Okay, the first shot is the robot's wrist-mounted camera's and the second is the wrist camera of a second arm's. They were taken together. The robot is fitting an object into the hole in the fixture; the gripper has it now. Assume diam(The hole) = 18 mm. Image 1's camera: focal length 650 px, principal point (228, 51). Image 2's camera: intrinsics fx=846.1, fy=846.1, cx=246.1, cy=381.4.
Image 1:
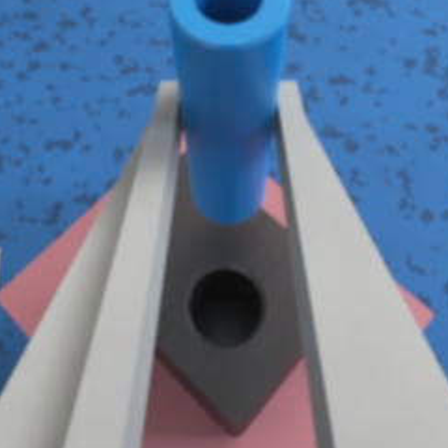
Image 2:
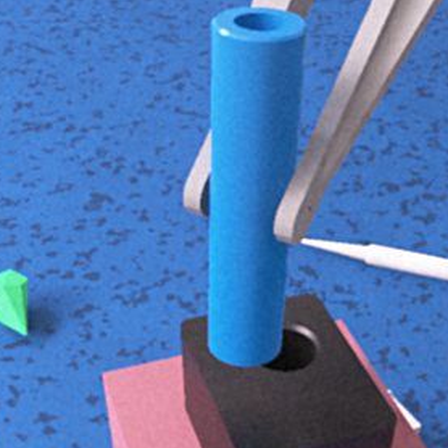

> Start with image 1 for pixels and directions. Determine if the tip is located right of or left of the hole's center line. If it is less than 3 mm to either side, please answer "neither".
neither
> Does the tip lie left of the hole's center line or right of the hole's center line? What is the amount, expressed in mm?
Right, 0.6 mm
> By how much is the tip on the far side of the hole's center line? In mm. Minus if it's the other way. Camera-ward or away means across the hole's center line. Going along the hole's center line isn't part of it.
22.1
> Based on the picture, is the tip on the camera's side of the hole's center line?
No
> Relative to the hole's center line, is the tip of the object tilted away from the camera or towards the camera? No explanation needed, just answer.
Away
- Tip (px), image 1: (228, 188)
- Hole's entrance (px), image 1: (225, 304)
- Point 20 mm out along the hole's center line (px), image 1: (225, 279)
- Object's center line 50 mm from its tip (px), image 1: (228, 86)
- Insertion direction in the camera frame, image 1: [0.00, 0.59, 0.81]
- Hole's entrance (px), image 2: (284, 346)
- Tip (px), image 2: (244, 343)
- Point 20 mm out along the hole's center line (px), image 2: (287, 289)
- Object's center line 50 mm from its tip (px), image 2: (253, 152)
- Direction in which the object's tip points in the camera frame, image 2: [-0.04, 0.75, 0.66]
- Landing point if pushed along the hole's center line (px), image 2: (244, 396)
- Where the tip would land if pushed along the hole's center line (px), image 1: (227, 217)
